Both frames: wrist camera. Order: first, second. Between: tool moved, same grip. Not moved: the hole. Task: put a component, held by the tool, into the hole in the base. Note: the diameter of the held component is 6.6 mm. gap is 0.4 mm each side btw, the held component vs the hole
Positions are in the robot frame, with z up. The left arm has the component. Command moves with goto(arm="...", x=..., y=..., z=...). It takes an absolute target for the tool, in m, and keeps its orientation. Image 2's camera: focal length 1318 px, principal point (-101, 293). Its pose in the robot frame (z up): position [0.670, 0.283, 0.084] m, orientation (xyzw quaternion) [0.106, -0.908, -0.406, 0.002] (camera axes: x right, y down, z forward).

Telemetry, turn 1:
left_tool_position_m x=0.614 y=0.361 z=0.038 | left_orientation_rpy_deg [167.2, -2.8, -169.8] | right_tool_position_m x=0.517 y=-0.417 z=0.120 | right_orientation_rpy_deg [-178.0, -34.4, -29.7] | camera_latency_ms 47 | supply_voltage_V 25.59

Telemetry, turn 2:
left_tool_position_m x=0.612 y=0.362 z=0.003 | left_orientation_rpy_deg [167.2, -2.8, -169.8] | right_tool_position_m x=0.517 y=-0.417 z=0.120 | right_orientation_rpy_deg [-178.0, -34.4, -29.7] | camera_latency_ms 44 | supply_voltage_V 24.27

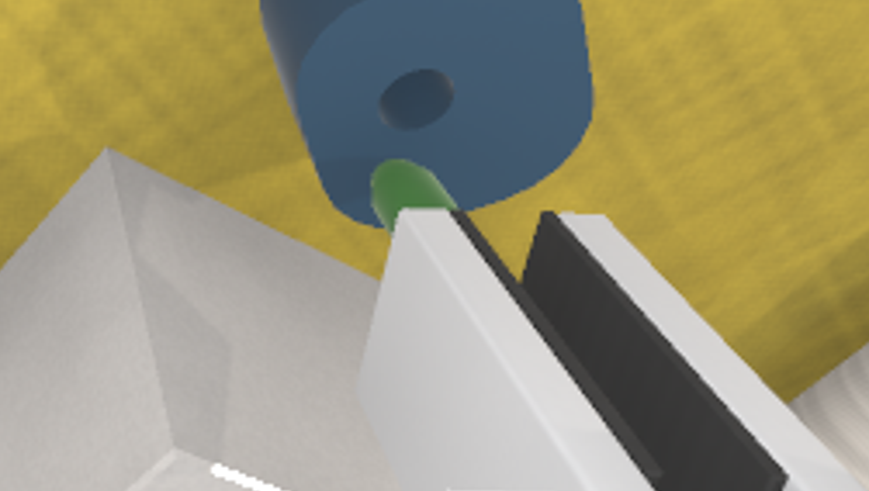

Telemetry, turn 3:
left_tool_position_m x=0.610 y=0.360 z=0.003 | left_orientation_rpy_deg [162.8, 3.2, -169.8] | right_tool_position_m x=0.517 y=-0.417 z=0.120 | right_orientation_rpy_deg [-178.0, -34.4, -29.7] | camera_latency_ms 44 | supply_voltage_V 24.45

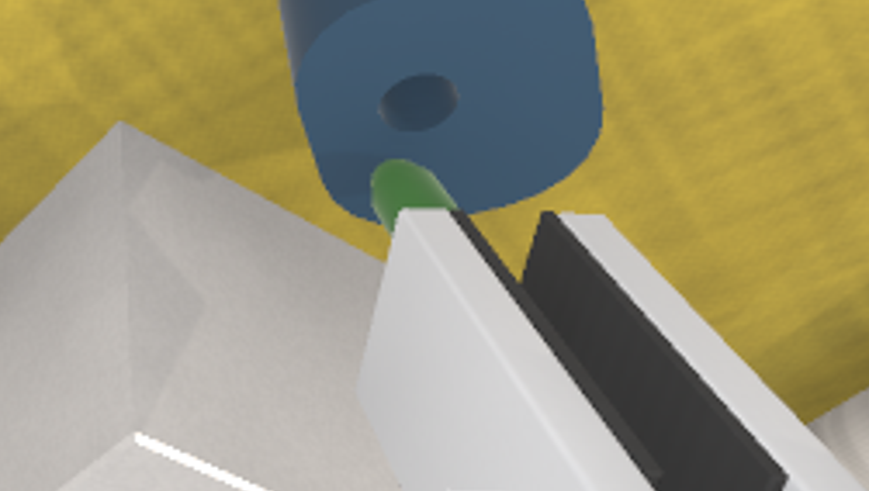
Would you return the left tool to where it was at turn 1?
goto(arm="left", x=0.614, y=0.361, z=0.038)
